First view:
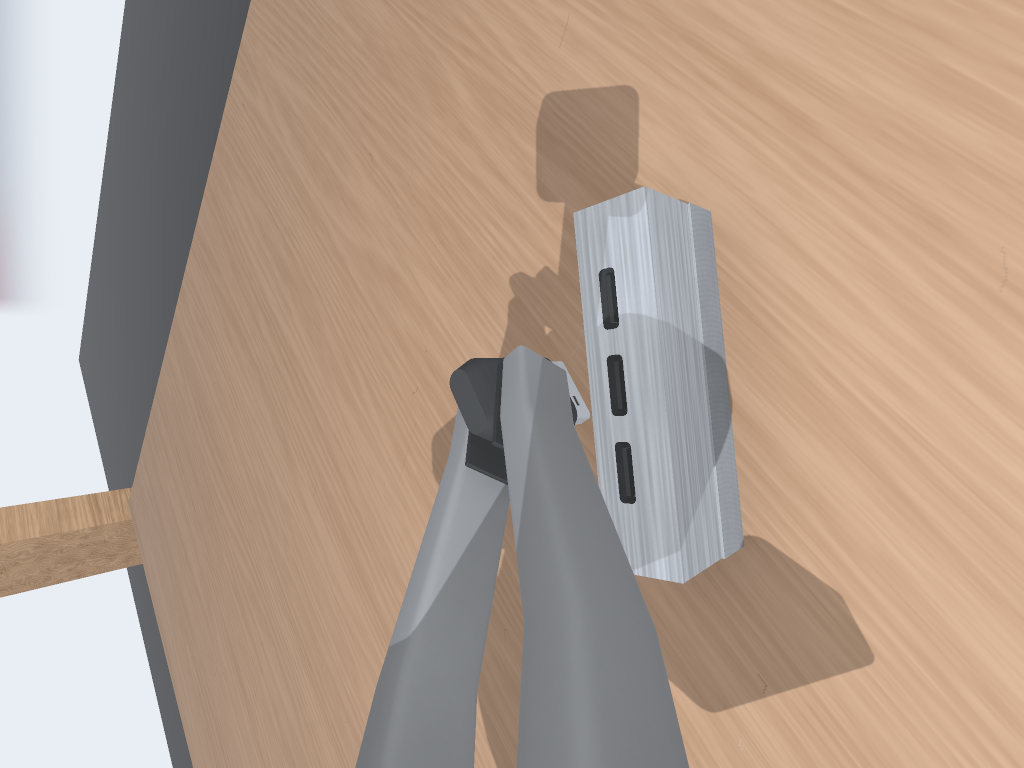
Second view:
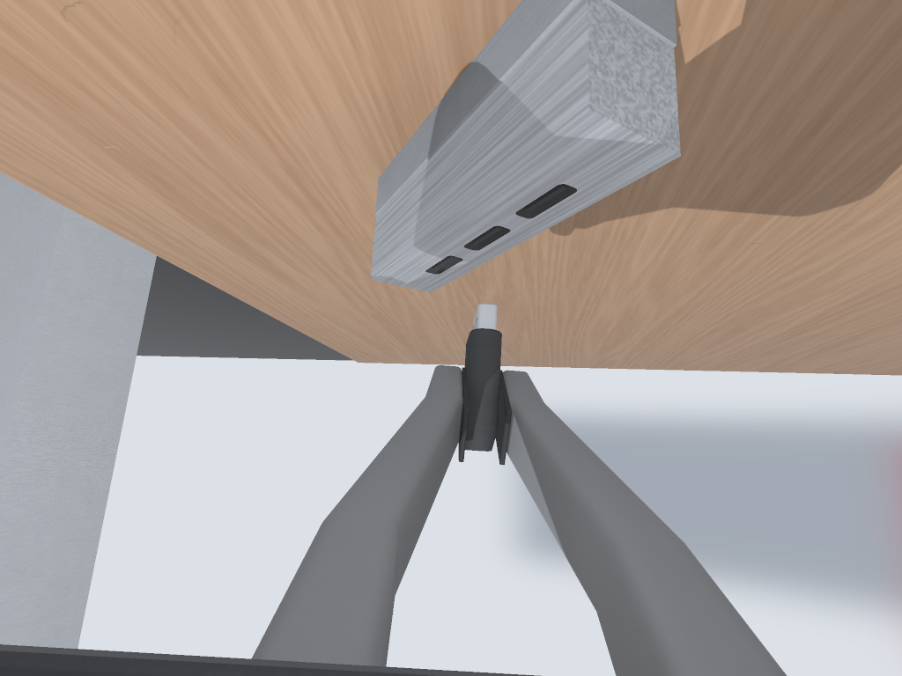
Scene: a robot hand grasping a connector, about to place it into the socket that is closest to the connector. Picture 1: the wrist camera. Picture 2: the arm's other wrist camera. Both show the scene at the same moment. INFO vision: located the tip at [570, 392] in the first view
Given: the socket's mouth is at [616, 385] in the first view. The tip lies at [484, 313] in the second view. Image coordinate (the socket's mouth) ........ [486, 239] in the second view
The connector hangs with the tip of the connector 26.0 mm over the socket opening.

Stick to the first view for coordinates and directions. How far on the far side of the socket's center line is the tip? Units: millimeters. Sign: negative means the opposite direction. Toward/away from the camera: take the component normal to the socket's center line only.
0

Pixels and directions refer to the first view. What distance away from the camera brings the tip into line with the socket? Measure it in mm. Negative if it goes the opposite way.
0

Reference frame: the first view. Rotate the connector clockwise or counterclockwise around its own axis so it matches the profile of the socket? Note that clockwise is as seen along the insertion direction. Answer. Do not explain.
clockwise

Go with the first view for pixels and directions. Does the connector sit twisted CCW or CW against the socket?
It sits twisted 27° CCW.

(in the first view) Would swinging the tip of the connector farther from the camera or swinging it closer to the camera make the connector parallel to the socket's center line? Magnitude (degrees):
1° closer

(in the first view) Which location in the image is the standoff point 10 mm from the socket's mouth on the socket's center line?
[600, 386]

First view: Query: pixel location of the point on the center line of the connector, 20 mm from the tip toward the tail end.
[527, 395]

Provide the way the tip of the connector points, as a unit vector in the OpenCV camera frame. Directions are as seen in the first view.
[0.68, -0.04, 0.74]

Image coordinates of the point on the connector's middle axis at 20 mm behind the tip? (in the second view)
[481, 374]

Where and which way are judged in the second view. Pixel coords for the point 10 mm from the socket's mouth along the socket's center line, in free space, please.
[485, 267]

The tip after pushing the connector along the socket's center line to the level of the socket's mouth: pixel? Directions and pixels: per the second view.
[487, 238]

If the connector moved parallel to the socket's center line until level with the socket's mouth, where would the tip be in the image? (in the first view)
[617, 387]

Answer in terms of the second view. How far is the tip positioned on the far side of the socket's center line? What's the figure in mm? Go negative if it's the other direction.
-1
